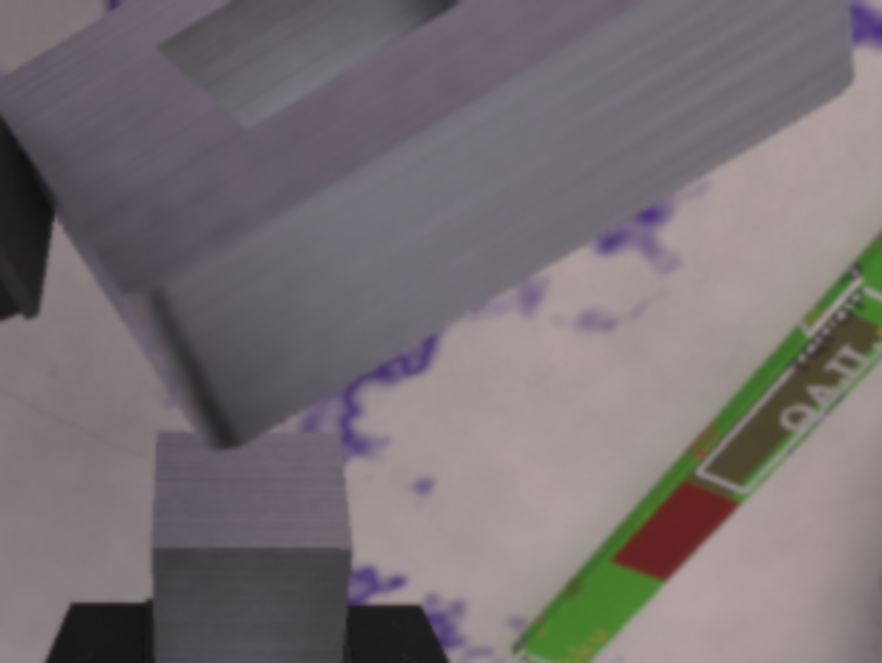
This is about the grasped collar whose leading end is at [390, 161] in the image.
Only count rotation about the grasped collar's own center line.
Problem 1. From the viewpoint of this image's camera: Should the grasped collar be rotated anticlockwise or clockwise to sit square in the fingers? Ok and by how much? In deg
clockwise, 19 degrees
